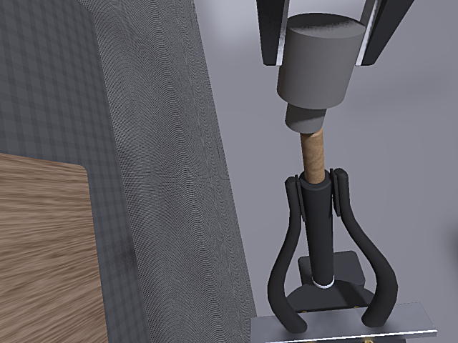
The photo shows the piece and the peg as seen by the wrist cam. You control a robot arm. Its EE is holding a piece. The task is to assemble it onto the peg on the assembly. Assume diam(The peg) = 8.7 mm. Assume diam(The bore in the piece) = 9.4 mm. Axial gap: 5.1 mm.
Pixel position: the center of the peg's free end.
[310, 128]
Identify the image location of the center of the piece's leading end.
[303, 123]
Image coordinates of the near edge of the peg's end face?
[311, 134]
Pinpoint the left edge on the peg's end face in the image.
[301, 129]
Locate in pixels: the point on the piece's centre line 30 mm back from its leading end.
[321, 39]
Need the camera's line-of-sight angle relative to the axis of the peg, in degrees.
53°
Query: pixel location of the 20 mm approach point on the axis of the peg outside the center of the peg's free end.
[307, 82]
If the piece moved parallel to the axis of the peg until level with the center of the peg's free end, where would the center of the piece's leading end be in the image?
[304, 133]
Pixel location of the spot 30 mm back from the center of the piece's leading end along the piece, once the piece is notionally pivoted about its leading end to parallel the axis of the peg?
[295, 42]
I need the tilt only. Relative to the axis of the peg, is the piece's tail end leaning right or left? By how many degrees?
Right, 15°
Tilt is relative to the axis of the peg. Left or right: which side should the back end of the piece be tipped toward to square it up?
Left
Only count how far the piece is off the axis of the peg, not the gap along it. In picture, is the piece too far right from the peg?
No
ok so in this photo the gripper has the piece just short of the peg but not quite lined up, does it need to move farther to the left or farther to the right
farther to the right
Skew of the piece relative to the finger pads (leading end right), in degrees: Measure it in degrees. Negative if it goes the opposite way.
0
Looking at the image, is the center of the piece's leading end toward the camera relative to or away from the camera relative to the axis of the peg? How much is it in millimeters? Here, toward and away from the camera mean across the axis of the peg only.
Toward, 2.7 mm
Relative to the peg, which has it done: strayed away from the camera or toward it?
toward
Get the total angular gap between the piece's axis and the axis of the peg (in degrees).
15°
